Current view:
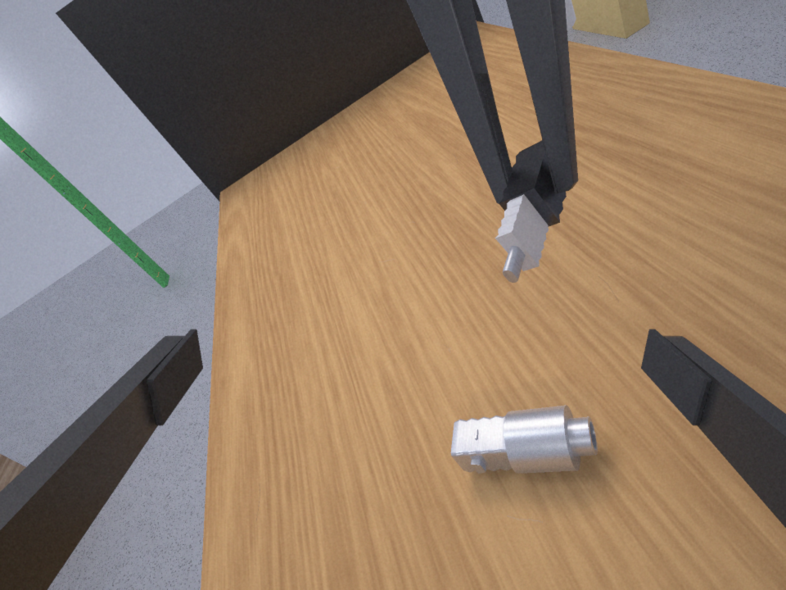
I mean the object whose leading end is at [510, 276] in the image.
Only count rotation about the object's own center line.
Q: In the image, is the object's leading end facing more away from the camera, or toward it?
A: Toward
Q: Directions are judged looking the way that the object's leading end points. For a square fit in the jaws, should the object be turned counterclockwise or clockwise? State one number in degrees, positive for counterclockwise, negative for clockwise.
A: 10.3
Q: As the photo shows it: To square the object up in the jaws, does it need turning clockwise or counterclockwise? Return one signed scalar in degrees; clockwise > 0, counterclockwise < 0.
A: 10.3
